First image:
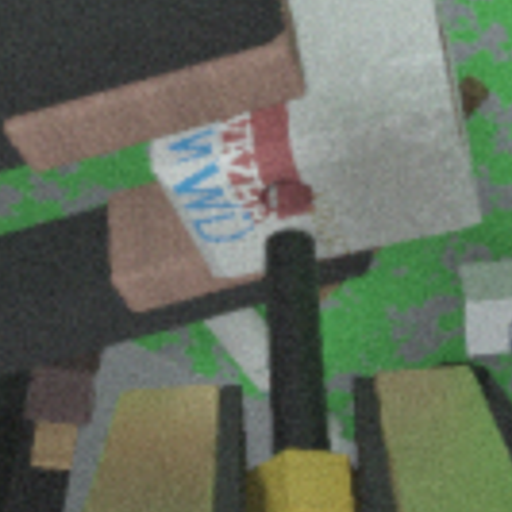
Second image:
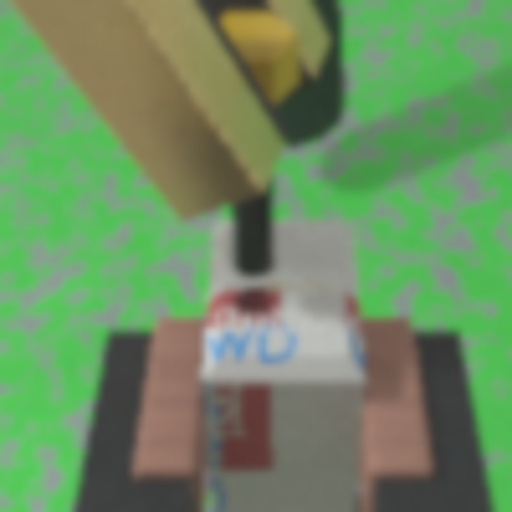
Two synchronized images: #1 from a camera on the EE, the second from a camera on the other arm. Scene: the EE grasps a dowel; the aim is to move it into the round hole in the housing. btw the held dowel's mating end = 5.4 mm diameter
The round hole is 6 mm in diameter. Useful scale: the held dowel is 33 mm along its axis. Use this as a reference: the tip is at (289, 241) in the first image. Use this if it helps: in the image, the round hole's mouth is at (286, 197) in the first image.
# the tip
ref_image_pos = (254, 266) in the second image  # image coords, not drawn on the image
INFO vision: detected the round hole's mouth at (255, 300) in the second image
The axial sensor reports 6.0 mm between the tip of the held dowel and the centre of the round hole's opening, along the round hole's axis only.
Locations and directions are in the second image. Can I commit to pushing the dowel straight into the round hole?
Yes. It's lined up and straight, so push it straight in.
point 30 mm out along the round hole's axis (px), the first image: (301, 448)
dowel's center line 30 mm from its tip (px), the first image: (304, 508)
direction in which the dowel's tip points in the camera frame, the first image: [-0.11, -0.78, 0.62]
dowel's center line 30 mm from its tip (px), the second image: (249, 57)
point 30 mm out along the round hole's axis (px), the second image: (250, 104)
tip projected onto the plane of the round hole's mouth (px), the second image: (255, 300)
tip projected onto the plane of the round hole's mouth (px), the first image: (286, 197)
